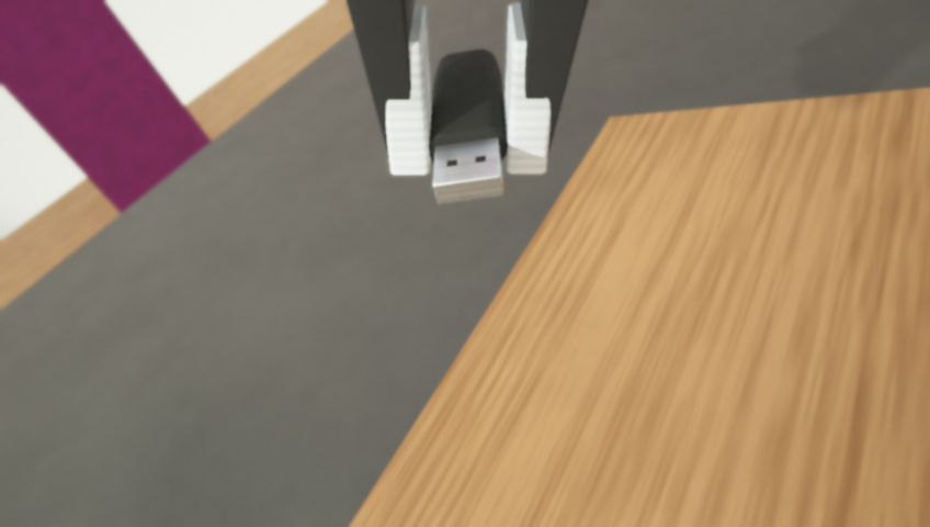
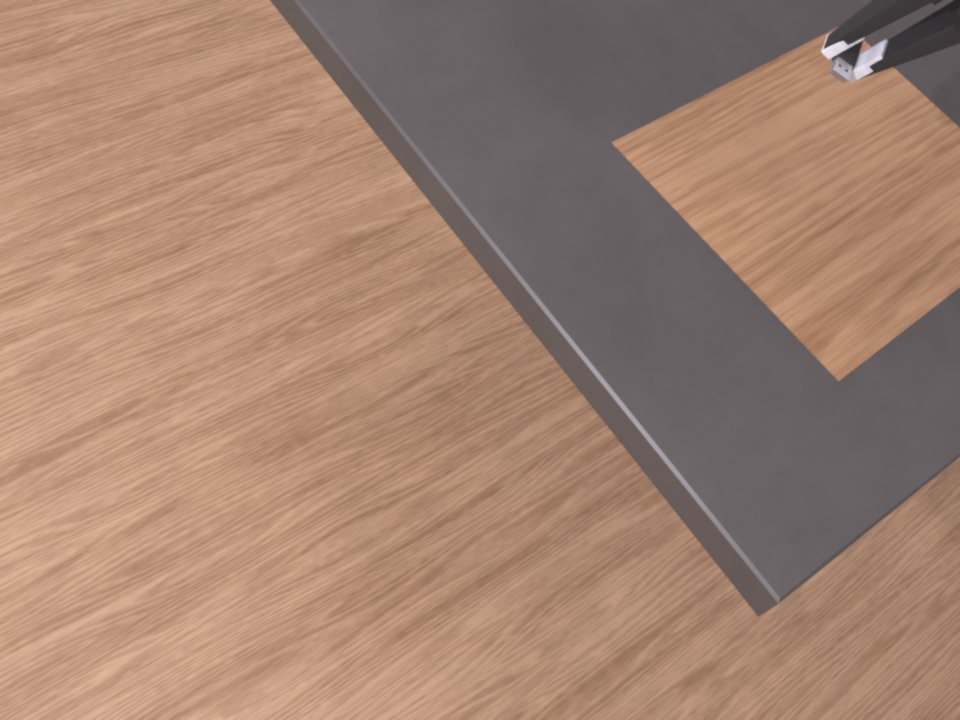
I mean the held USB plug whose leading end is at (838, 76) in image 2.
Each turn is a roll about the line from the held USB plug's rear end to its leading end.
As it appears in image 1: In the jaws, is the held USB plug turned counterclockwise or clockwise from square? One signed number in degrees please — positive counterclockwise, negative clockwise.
+9
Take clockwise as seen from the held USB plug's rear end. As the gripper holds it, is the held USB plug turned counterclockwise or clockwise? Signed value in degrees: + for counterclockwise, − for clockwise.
-9
